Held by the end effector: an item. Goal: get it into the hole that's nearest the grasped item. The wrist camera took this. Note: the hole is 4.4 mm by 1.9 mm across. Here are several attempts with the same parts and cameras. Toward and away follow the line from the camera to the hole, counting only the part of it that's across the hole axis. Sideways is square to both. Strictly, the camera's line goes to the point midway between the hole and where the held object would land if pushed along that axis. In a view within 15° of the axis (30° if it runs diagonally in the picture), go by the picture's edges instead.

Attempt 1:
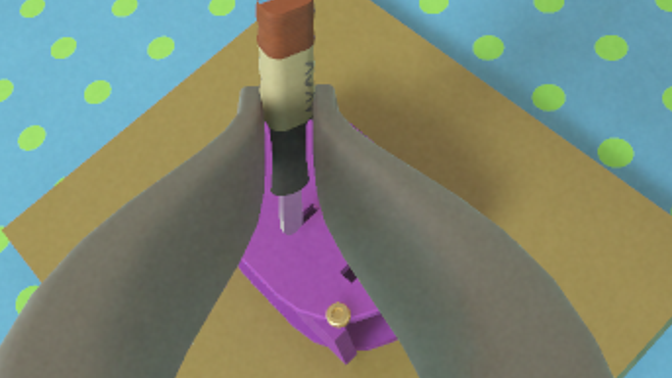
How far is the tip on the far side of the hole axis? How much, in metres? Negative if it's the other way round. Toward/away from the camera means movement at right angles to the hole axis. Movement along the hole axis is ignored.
-0.003

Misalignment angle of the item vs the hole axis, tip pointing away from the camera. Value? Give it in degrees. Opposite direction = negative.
-5.4

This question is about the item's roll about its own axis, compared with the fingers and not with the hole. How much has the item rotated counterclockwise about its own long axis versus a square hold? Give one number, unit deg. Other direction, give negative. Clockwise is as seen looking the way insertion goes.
28.0
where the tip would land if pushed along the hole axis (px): (291, 233)
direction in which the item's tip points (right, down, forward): [0.02, 0.74, 0.67]
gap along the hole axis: 0.000 m

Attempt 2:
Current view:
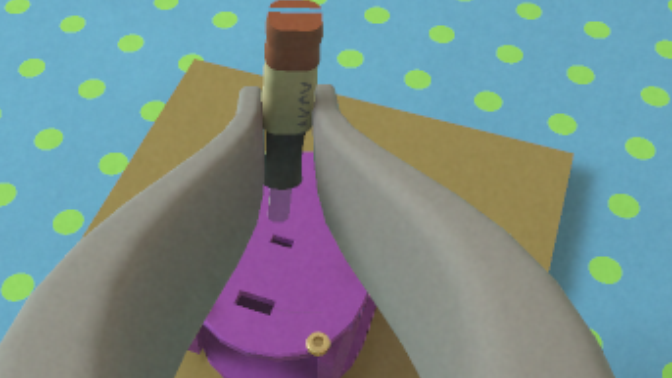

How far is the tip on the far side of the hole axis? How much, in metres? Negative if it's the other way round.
-0.003

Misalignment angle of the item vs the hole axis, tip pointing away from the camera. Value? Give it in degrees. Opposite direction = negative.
5.9
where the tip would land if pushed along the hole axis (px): (279, 253)
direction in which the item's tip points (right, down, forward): [-0.06, 0.67, 0.74]
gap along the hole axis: 0.011 m

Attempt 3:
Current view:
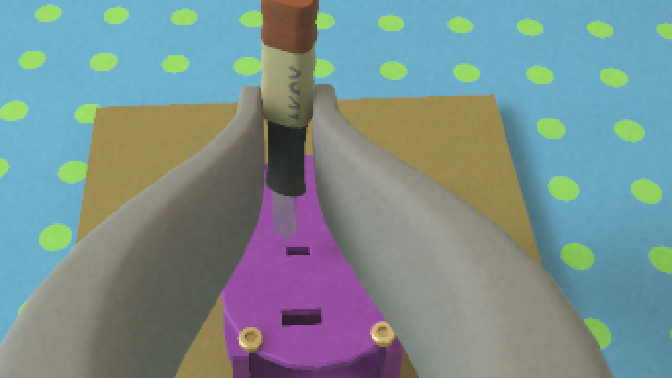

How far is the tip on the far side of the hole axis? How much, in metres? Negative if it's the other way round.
-0.002

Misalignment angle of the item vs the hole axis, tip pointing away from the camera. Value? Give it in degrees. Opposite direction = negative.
-1.1

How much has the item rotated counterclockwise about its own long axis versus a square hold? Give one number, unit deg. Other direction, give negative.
-23.5
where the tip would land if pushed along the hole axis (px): (284, 257)
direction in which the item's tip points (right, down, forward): [-0.02, 0.77, 0.64]
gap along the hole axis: 0.007 m

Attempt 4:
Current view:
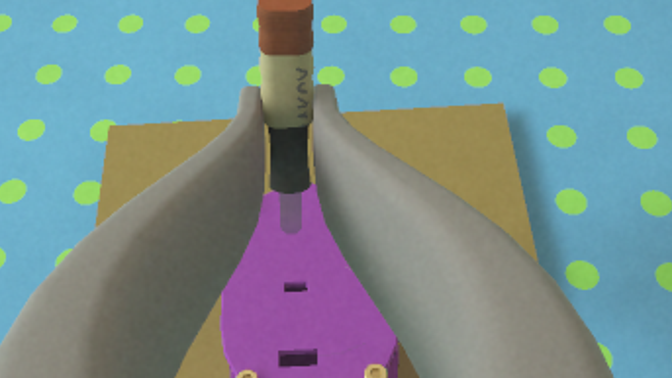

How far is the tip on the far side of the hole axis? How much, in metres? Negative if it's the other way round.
0.003

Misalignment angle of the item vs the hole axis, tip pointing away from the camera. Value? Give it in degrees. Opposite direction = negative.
-3.6

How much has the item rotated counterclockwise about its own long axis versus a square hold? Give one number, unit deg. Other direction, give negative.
0.0
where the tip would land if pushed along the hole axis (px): (296, 274)
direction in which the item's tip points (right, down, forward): [0.02, 0.74, 0.67]
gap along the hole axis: 0.015 m

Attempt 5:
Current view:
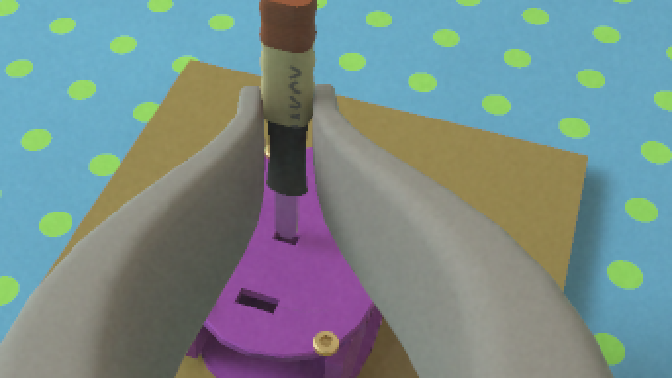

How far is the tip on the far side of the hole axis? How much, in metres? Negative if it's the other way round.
0.000

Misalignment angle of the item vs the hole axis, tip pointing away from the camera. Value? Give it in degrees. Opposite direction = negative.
0.2
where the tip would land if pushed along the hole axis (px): (286, 237)
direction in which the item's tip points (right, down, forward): [-0.01, 0.77, 0.64]
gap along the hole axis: 0.000 m
